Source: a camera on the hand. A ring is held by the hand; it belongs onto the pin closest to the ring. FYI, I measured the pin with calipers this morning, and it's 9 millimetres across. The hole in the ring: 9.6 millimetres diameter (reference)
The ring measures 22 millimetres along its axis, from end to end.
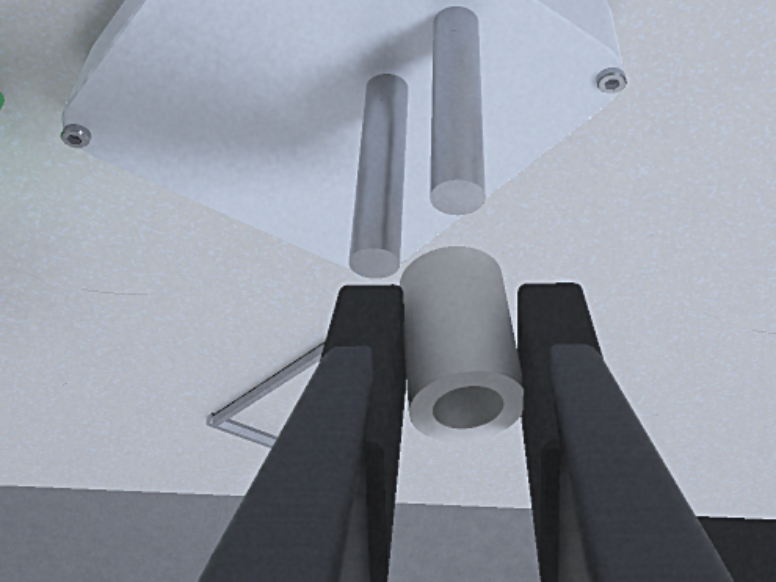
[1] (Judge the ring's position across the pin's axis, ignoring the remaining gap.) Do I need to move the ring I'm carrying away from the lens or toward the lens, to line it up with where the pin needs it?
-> I need to move it toward the lens.

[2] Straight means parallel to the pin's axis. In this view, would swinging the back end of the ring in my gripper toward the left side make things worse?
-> No

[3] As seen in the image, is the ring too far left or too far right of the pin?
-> Too far left

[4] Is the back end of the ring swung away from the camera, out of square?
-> No
